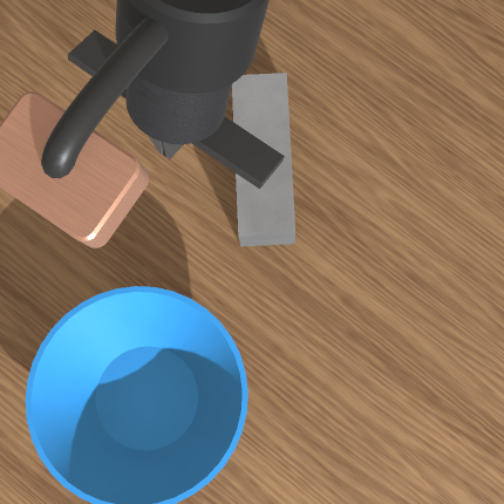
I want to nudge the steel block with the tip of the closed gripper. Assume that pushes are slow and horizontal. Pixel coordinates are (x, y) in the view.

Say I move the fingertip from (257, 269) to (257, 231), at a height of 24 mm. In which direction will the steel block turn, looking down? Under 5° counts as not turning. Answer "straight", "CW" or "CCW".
straight
